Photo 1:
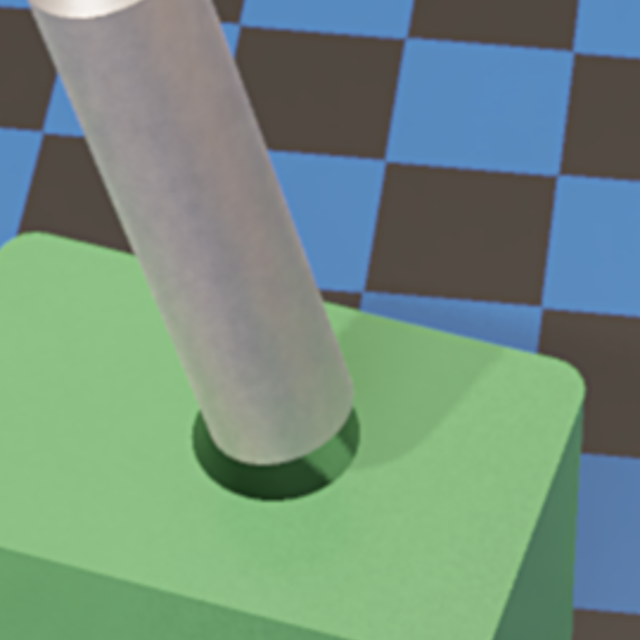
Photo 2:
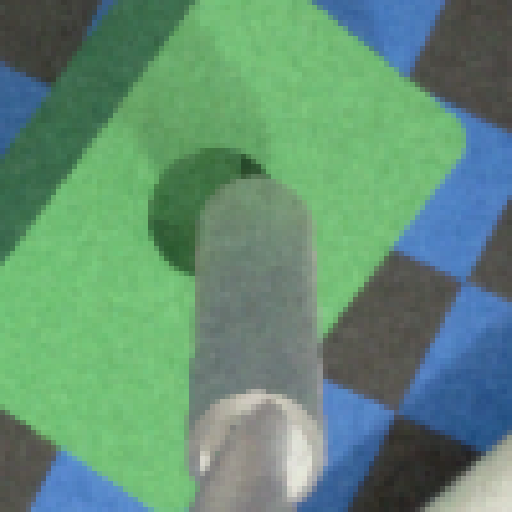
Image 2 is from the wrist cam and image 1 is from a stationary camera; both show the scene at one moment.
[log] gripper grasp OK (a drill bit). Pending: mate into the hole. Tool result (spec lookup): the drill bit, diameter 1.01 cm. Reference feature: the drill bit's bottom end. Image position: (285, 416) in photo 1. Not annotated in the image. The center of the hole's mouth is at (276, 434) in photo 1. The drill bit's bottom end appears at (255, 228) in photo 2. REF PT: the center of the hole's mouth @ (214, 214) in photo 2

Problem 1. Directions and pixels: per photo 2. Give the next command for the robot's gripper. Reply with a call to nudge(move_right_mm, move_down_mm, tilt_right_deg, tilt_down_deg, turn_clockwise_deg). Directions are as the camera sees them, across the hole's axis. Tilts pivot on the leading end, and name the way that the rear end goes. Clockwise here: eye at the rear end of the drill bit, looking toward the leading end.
nudge(-2.9, -0.1, 9, -11, 0)
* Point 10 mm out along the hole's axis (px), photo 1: (270, 341)
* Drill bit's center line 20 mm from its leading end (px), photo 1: (201, 205)
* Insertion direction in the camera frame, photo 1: [-0.01, 0.64, 0.77]
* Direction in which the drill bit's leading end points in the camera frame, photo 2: [0.00, -0.55, 0.84]
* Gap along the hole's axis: 5.3 mm
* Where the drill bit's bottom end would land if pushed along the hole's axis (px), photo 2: (246, 214)
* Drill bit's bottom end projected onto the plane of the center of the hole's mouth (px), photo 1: (288, 465)
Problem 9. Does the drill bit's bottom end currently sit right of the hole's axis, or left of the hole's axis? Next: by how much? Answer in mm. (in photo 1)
0.7 mm right
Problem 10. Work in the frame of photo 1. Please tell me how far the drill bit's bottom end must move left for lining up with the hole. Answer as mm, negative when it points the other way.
0.7
